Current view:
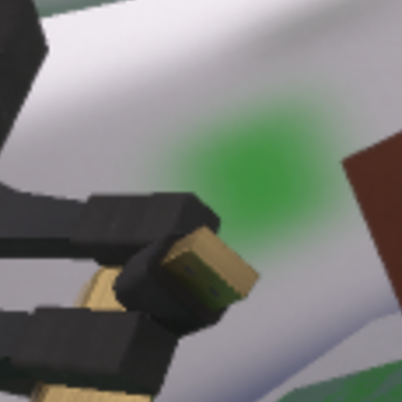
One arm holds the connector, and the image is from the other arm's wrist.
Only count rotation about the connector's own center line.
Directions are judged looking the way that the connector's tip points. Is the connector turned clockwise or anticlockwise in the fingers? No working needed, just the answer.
anticlockwise

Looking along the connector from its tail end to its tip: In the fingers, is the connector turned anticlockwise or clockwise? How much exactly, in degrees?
anticlockwise, 16°
